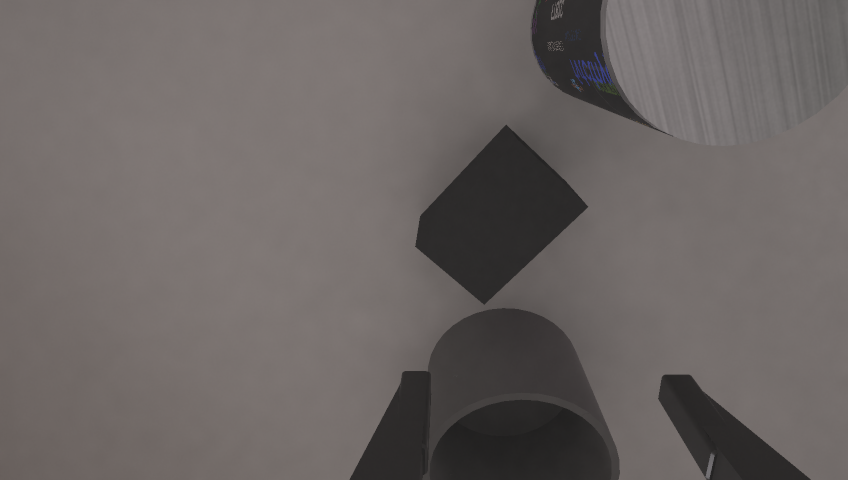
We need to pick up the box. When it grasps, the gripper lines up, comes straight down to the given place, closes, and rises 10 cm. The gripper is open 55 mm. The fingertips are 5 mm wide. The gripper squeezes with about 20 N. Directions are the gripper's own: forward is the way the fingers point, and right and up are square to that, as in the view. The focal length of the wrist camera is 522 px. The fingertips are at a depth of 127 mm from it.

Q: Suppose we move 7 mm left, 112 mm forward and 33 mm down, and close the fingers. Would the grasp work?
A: No

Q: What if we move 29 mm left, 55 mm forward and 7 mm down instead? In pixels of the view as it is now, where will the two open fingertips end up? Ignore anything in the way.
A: (354, 305) and (511, 307)

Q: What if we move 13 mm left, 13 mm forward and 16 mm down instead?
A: (386, 403) and (583, 406)

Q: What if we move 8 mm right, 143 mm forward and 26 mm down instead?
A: (454, 259) and (561, 259)
